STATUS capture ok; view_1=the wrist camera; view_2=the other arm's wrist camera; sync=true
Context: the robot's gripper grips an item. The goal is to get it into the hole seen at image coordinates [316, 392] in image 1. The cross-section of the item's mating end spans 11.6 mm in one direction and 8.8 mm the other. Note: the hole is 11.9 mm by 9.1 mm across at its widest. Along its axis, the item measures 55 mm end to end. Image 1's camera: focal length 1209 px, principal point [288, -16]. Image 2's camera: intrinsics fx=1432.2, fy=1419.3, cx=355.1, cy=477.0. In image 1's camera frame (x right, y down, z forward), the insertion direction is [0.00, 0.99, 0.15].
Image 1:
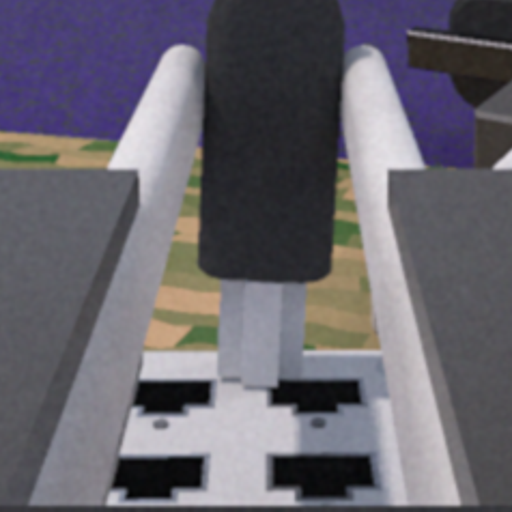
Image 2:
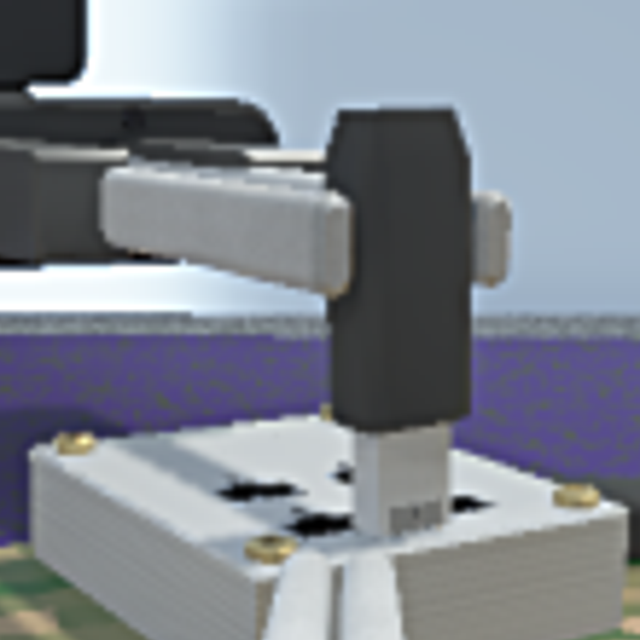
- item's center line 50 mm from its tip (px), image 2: [396, 151]
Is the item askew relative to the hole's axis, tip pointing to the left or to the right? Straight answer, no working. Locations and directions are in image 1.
left
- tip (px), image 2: [402, 526]
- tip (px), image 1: [259, 368]
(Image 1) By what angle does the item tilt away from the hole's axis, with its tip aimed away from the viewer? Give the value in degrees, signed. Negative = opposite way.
1
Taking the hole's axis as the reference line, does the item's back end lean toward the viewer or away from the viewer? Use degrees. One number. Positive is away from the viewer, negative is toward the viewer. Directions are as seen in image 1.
-1
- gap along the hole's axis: 0.4 mm
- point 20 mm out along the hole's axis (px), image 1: [316, 249]
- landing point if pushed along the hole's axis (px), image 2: [402, 529]
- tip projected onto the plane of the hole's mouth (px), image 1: [259, 371]
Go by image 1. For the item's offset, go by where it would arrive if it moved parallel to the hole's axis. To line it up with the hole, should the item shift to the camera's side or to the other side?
the camera's side
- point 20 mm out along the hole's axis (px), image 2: [333, 382]
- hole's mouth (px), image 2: [330, 525]
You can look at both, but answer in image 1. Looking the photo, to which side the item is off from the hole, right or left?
Left
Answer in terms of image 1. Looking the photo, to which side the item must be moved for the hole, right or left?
Right
